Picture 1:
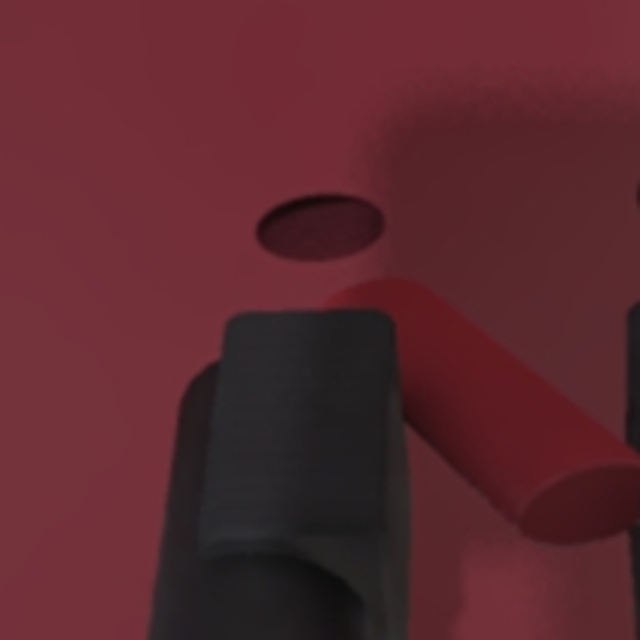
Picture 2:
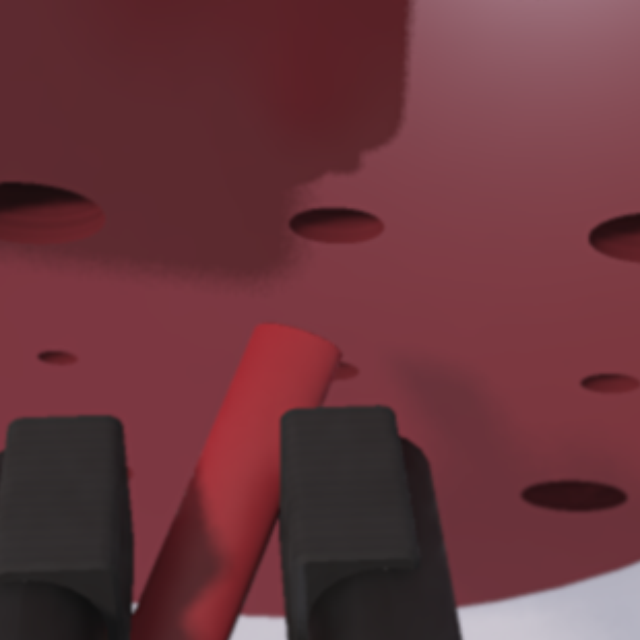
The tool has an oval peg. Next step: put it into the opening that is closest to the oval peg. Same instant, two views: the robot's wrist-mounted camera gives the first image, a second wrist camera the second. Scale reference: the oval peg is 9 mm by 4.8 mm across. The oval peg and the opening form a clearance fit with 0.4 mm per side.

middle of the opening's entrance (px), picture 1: x=320, y=228
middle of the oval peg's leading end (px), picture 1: x=373, y=312
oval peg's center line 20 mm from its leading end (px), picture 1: x=484, y=409
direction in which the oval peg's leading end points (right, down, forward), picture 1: [-0.40, -0.32, 0.86]
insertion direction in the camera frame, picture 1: [-0.13, -0.48, 0.87]
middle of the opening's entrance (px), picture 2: x=336, y=225
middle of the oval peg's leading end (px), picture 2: x=299, y=340
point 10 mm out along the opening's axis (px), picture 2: x=332, y=303
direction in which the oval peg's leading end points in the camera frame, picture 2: [0.36, -0.85, 0.38]
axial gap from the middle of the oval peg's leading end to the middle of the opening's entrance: 14.6 mm
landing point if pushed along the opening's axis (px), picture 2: x=307, y=225
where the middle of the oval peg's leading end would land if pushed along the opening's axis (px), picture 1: x=360, y=222
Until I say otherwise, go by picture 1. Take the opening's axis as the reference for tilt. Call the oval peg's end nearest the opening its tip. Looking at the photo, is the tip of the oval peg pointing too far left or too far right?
It's pointing too far left.
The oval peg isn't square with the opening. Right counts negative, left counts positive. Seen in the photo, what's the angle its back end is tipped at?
-16.6°
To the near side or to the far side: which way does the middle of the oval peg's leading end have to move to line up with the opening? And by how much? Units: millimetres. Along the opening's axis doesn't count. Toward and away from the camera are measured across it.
0.1 mm to the far side
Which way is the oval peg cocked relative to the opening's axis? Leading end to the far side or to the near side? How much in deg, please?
7.2 degrees to the far side
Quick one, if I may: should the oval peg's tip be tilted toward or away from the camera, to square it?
Toward
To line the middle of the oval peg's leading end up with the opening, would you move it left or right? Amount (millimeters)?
3.0 mm left
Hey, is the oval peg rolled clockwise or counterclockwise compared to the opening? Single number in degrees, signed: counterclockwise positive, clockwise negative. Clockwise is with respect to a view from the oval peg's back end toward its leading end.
-0.9
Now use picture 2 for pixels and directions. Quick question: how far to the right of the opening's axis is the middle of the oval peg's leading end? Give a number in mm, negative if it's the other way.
-3.0
